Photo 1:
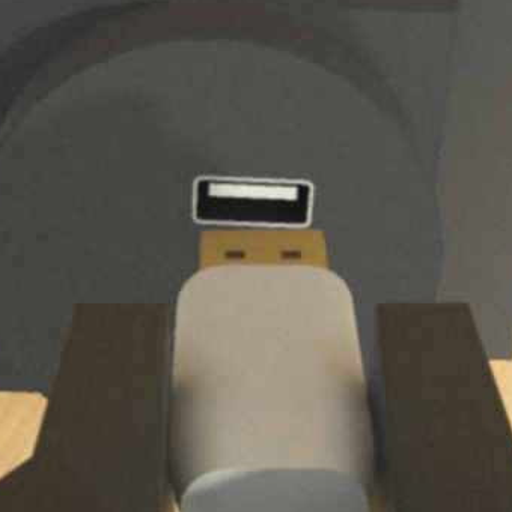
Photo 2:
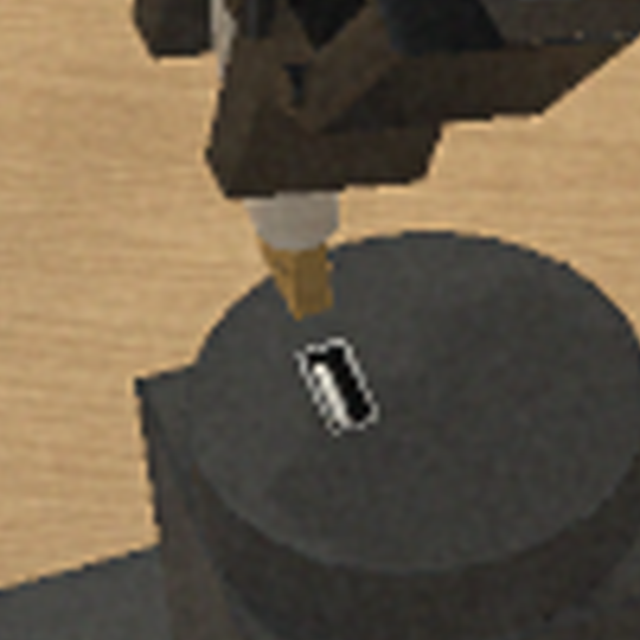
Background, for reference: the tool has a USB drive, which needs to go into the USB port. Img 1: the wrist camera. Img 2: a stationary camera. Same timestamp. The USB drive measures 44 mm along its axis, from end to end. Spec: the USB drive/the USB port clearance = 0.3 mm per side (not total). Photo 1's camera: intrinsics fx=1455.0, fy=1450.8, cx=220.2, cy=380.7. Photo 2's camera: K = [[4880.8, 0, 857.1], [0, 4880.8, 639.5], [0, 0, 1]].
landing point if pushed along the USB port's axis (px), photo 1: (257, 173)
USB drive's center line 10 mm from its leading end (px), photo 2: (288, 216)
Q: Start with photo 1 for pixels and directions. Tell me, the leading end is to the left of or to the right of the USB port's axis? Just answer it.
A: right
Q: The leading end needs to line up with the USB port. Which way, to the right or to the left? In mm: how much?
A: 0.7 mm left
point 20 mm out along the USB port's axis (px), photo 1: (256, 287)
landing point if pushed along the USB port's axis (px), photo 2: (308, 392)
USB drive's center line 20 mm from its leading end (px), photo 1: (266, 351)
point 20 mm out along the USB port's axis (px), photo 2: (325, 264)
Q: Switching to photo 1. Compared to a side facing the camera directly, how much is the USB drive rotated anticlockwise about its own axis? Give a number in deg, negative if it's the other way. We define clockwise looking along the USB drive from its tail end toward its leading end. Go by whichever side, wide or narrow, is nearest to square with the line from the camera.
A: -3
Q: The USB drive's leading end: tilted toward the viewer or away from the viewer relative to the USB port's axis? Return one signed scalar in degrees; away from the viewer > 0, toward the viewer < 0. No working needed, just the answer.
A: 0
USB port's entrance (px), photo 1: (252, 202)
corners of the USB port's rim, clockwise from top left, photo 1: (197, 178), (310, 183), (307, 224), (195, 220)
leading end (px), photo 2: (295, 279)
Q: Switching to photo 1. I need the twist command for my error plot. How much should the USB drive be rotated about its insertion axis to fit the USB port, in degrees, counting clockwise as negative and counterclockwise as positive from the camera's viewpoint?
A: -3°
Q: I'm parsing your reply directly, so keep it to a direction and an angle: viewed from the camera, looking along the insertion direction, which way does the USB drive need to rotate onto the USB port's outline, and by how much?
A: clockwise 3°
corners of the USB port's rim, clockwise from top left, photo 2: (300, 354), (342, 343), (376, 418), (334, 429)
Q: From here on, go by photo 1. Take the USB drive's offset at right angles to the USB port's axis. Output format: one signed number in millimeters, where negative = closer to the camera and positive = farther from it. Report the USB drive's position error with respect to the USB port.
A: -3.4
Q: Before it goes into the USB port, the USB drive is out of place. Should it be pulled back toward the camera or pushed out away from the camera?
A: Pushed out
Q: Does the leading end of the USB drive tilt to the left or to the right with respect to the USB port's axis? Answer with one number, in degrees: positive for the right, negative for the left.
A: 0
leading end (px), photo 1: (261, 249)
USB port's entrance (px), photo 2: (338, 386)
